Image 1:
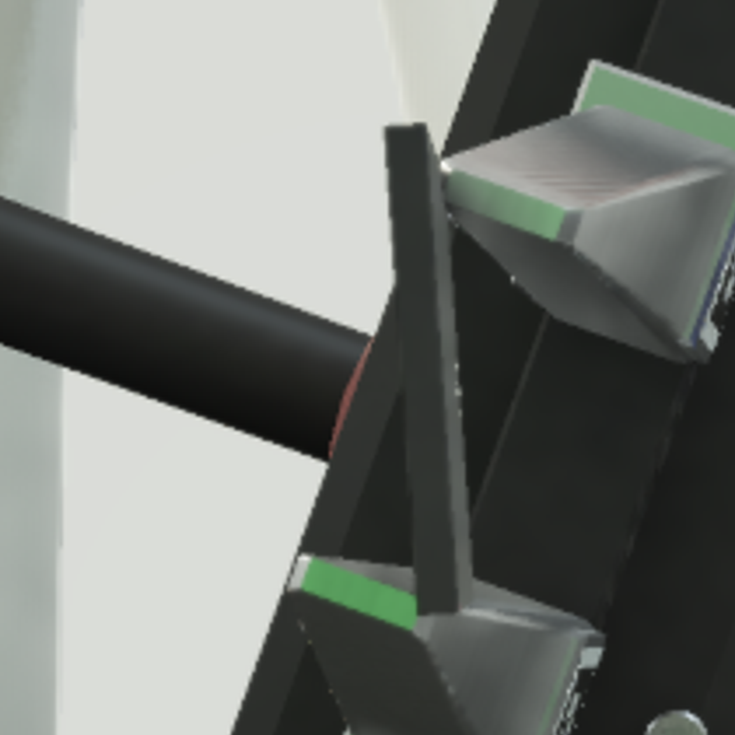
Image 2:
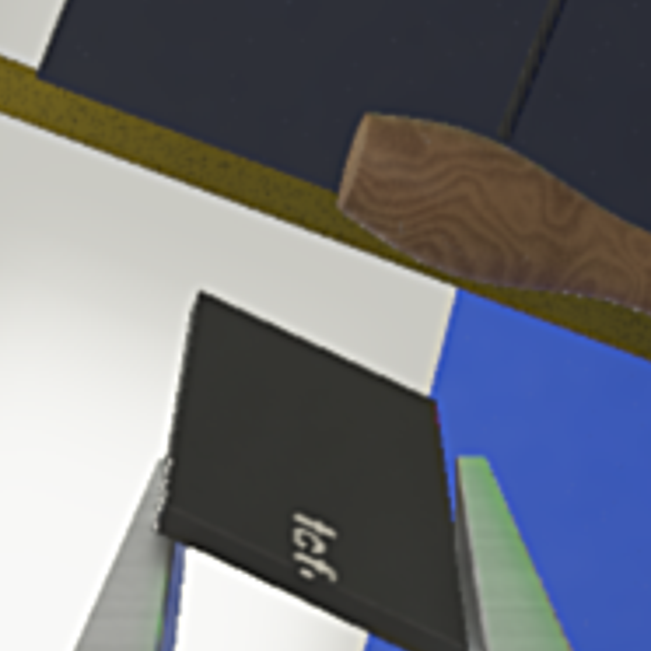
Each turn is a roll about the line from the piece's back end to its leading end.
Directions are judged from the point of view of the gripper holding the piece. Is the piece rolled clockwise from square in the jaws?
yes
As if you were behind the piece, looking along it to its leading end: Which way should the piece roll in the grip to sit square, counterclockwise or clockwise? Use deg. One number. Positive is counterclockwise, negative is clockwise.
24.0
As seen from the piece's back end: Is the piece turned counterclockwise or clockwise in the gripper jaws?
clockwise
